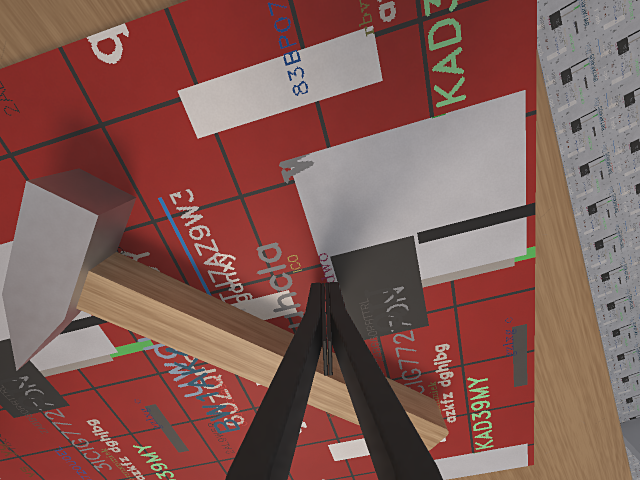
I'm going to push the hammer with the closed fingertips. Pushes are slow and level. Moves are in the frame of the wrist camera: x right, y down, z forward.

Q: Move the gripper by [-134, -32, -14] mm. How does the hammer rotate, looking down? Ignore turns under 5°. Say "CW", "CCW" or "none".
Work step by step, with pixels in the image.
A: The push goes from [325, 297] to [18, 231].
In the image, it goes mostly left.
The center of mass is at [97, 278]. Projected to the push's height, it's at [104, 272].
The push's line passes above the center of mass.
Pushing left, above the center of mass, turns it counterclockwise.
Answer: CCW
